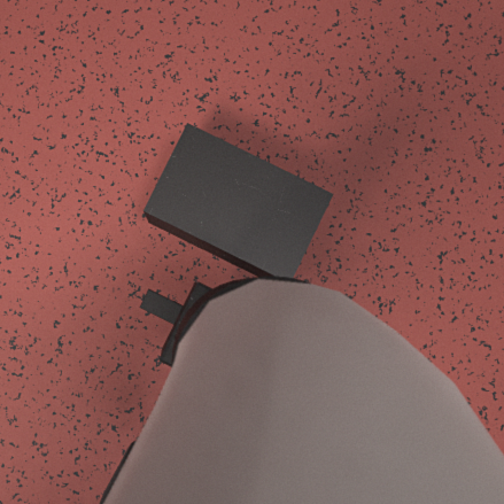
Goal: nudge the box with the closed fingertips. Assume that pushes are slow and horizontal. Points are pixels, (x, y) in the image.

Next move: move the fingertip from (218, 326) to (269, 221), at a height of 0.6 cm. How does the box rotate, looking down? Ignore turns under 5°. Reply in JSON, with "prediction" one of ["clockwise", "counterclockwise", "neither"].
{"prediction": "counterclockwise"}

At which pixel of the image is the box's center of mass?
(233, 209)

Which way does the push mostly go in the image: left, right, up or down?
up
